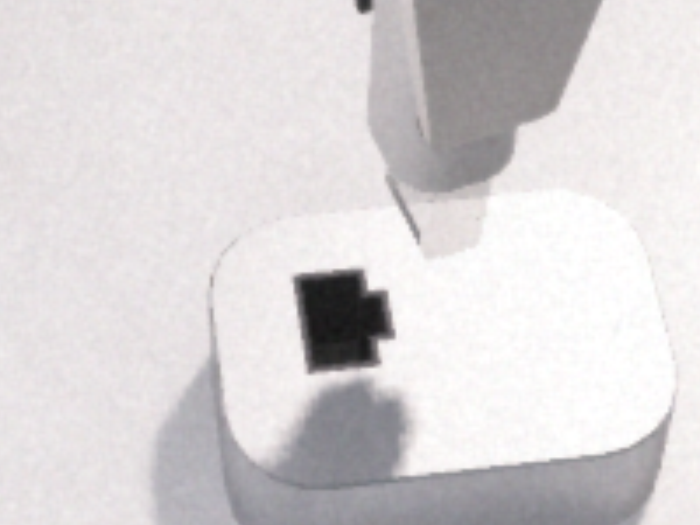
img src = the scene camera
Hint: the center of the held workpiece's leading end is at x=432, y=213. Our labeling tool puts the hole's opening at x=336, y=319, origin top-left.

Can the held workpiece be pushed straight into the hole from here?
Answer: Not yet. Twist the held workpiece 14° clockwise, as seen from its tail end. Shift the held workpiece 10.3 mm left and 1.8 mm towards the camera. Then slide it straight in.
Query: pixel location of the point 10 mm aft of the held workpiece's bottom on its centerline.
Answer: x=437, y=161
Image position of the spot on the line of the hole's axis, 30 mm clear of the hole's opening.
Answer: x=340, y=170
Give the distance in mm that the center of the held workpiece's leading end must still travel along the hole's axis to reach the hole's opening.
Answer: 20.1 mm
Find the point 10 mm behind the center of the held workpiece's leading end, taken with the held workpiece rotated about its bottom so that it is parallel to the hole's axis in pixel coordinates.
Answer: x=436, y=160
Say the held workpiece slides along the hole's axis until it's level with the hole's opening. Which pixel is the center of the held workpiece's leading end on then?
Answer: x=425, y=311
